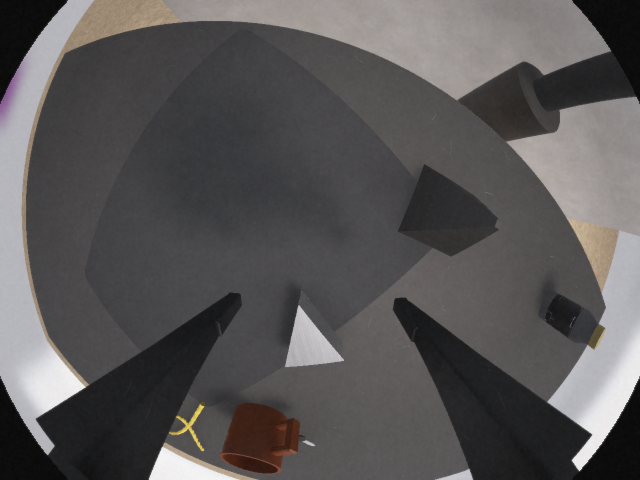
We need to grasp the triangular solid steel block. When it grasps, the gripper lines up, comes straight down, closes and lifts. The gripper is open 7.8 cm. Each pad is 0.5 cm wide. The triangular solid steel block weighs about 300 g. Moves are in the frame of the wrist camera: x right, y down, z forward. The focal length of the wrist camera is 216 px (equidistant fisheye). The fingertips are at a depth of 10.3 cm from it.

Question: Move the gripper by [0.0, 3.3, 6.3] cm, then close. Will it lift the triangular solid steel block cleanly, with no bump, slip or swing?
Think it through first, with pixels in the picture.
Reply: Open fingertips: [270, 317] and [366, 320]
Their height above the table: 1.0 cm
Way in: clear.
The fingers overlap it by 1.6 cm from their tips.
Width at the pads: 2.0 cm
Once gripped, the pads press on it about 25° from head-on.
Weight: about 300 g
Center of mass: [310, 337], 1.6 cm horizontally from the middle of where it's gripped
The pads can hold that.
Answer: Yes

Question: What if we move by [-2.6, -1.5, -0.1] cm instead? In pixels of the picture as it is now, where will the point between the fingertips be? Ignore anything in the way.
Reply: [264, 273]

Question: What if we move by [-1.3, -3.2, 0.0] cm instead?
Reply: [290, 239]
